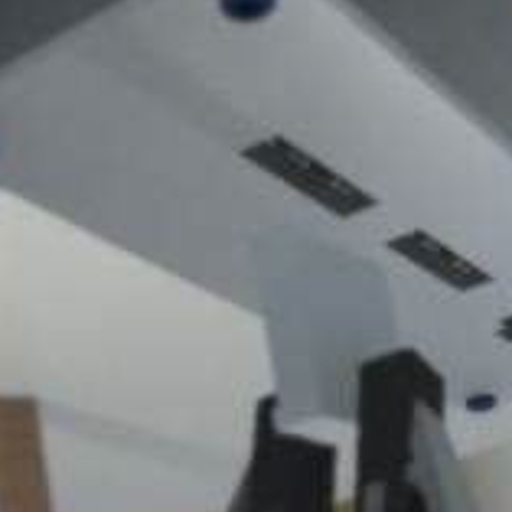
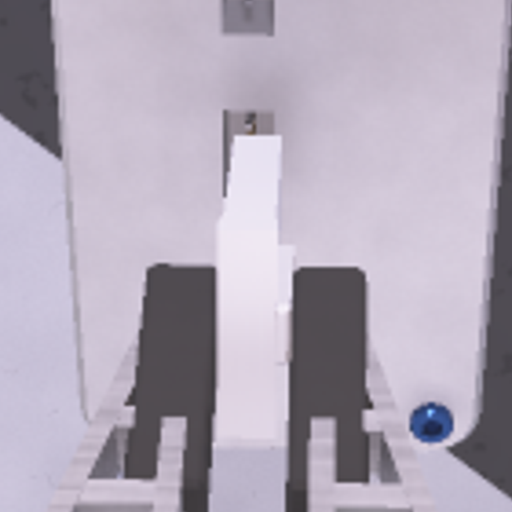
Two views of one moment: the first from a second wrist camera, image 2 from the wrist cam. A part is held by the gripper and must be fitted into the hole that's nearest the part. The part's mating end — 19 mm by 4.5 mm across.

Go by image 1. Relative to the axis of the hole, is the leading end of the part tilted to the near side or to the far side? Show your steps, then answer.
If it were straight, the part would be seen about 63° from end-on
It's seen about 69° from end-on
Its tail end leans 69 - 63 = 6° to the far side, so its leading end points to the near side
=> Near side
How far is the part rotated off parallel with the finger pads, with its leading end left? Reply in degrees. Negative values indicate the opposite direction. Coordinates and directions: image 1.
0
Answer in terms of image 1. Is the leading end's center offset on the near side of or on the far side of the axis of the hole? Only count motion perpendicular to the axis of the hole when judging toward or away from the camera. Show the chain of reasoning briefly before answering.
Image 1: leading end at (319, 252), hole at (312, 179)
Image 2: leading end at (257, 222), hole at (248, 192)
Let g be the gap along the axis, d the offset away from image 1's camera, and s the offset to the right in image 1
s ≈ -0.2 mm
In image 1 it looks 7.6 mm out along the axis: 0.87 g + 0.5 d = 7.6
In image 2 it looks 2.8 mm out along the axis: 0.57 g - 0.74 d - 0.36 s = 2.8
Solving: g = 7.5 mm, d = 2.1 mm
=> Far side
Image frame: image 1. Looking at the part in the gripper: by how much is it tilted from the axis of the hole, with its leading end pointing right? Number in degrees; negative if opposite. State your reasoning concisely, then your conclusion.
Leading end at (319, 252)
10 mm back along its center line: (337, 342)
If it were straight, that would be at (330, 340)
The difference has a component of 5.9 px right
At about 9.91 px/mm, that's 5.9 / 9.91 = 0.6 mm
Its tail end leans asin(0.6 / 10) = 3° that way, so its leading end points left
=> -3
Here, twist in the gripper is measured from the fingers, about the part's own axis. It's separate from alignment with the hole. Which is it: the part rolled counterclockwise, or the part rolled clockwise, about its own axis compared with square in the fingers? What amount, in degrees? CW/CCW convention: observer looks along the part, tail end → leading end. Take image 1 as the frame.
0°
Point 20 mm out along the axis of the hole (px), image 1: (334, 354)
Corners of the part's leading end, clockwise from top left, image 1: (249, 238), (286, 223), (383, 263), (348, 277)
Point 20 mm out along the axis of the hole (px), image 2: (237, 319)
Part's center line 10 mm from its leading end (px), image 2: (252, 276)
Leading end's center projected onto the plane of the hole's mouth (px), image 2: (261, 178)
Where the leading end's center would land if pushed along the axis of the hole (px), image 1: (311, 189)
